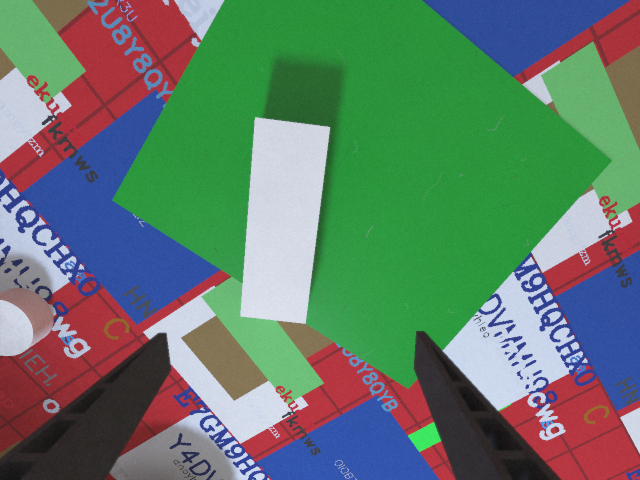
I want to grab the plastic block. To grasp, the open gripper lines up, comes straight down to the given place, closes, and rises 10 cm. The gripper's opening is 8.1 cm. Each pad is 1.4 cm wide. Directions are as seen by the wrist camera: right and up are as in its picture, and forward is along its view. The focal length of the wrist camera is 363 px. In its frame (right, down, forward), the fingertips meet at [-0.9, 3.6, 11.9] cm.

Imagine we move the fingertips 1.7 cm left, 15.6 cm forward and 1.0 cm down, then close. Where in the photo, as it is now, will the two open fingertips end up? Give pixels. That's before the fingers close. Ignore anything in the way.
[231, 301] and [338, 300]

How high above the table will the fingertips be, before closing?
0.4 cm

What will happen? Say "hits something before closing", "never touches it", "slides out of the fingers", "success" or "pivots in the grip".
success

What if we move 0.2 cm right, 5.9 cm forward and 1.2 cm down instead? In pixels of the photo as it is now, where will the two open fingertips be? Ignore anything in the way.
[223, 338] and [388, 337]

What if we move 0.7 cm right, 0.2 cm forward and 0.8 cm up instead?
[192, 324] and [435, 323]
